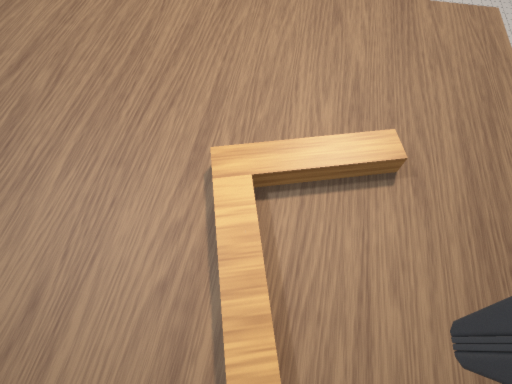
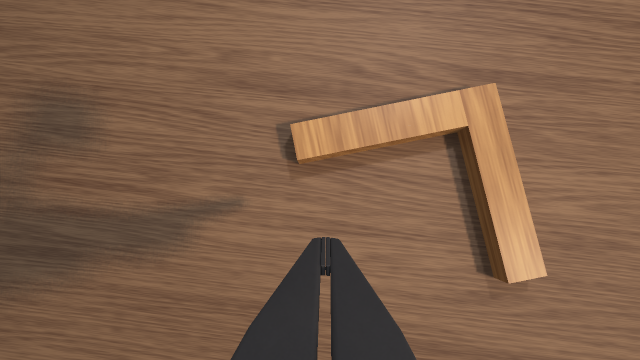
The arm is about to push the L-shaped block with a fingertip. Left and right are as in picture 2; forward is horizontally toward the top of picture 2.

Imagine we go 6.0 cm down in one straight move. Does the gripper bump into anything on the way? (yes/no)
no
